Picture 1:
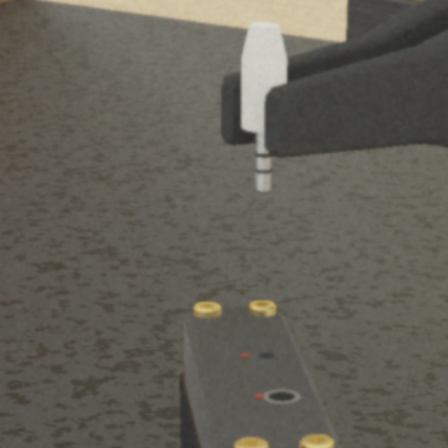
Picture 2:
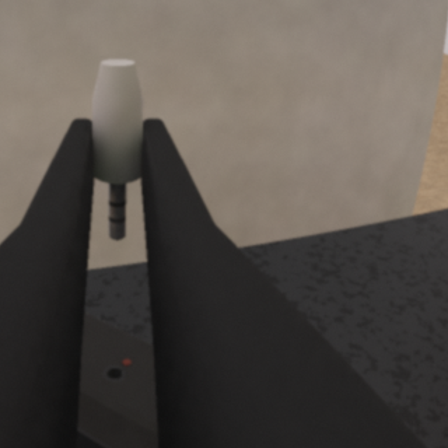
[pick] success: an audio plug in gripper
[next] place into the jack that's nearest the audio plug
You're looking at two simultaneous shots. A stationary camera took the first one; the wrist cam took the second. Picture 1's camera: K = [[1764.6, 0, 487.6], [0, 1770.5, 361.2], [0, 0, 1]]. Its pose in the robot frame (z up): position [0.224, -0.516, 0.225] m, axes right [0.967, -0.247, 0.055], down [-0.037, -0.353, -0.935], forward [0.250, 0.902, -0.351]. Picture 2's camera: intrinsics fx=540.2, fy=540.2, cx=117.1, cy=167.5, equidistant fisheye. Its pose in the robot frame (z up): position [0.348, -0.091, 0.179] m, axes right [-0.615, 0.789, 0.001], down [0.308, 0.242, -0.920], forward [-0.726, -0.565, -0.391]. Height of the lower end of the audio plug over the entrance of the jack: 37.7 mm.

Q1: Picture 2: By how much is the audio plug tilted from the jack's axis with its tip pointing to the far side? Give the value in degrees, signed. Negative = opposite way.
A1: 0
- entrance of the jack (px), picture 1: (266, 355)
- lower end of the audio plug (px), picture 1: (263, 191)
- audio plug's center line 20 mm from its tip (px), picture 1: (264, 99)
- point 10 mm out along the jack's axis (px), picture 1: (266, 313)
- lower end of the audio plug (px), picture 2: (117, 237)
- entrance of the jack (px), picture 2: (114, 373)
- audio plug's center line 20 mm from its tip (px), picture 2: (117, 144)
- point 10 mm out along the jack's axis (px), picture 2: (114, 343)
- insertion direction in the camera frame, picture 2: [0.00, 0.92, 0.39]
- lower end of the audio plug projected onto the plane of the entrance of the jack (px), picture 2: (117, 371)
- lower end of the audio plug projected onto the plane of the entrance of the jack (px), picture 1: (261, 356)
